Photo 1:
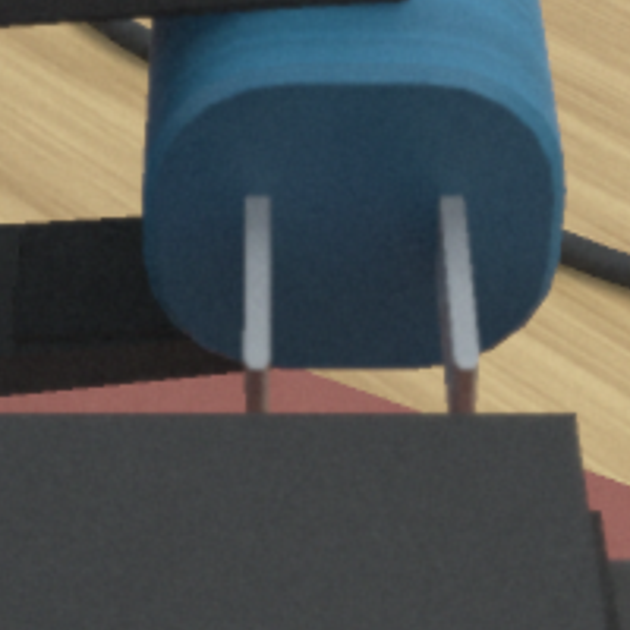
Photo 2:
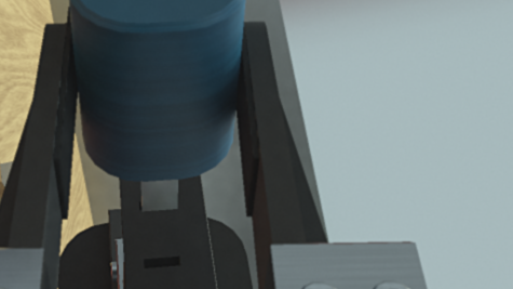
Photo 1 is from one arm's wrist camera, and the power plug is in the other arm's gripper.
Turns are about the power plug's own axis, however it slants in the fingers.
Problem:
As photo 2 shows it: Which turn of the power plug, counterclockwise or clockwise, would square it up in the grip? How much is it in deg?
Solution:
4.2° clockwise
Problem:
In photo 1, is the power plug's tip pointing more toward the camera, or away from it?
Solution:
toward
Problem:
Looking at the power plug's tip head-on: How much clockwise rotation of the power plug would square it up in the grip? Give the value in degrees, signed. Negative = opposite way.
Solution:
-4.2
